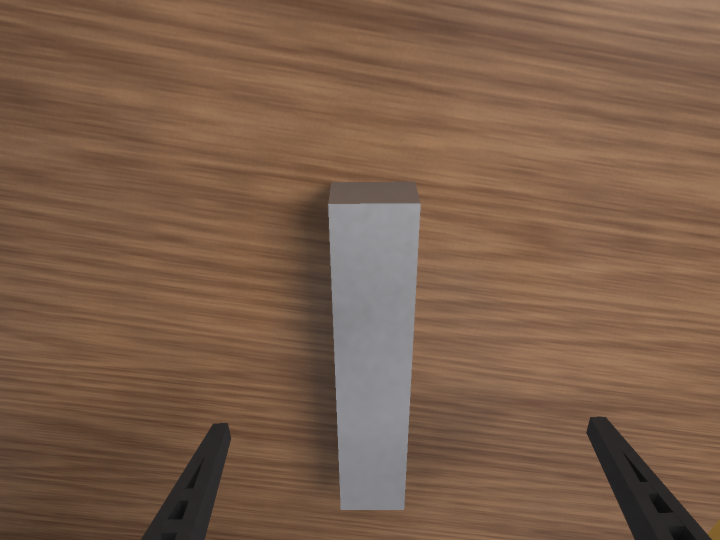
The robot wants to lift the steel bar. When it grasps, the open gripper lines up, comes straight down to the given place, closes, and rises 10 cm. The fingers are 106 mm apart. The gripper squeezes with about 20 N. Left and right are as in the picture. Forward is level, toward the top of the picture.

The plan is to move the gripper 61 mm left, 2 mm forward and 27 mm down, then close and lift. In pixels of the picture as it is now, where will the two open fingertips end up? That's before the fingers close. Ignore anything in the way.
[68, 366] and [378, 360]

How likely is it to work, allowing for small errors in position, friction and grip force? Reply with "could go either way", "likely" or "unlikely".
unlikely
